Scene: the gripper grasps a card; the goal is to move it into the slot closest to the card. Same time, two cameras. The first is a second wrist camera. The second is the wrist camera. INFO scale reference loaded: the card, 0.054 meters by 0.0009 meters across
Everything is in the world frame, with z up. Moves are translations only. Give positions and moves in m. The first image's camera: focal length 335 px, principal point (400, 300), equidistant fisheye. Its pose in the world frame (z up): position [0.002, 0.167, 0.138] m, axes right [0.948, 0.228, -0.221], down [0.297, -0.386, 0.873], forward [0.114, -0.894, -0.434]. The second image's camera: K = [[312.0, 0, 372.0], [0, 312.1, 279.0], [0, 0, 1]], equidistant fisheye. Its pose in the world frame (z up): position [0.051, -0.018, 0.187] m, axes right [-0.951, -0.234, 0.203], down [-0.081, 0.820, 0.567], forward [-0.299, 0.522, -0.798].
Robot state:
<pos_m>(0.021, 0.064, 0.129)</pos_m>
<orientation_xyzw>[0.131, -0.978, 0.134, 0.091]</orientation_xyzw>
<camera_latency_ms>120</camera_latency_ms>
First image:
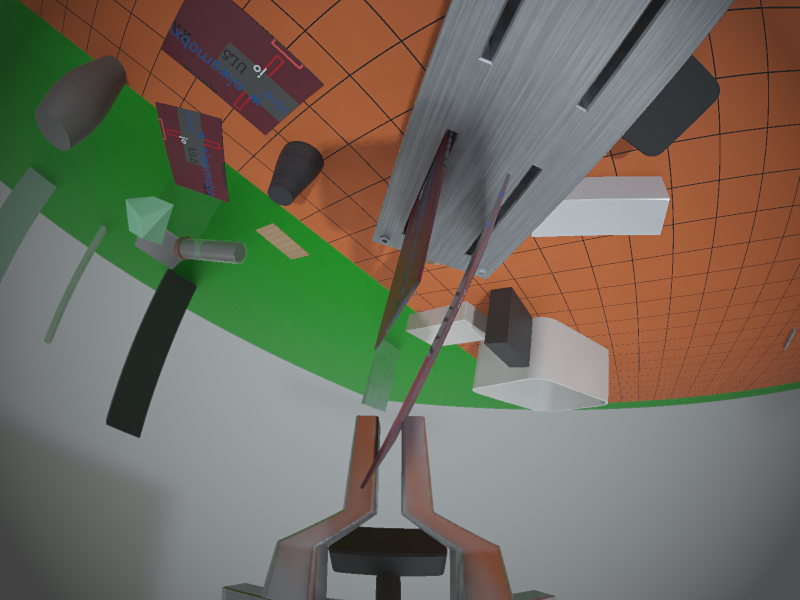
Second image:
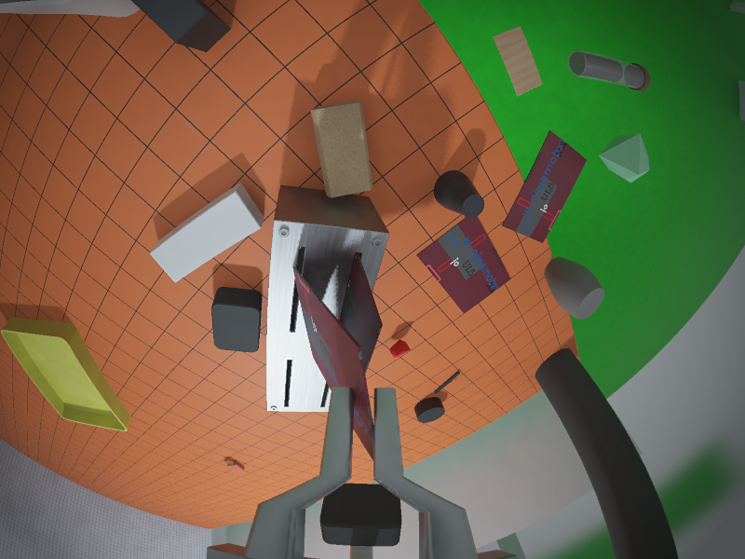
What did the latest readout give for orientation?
[0.131, -0.978, 0.134, 0.091]
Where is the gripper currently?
(0.021, 0.064, 0.129)
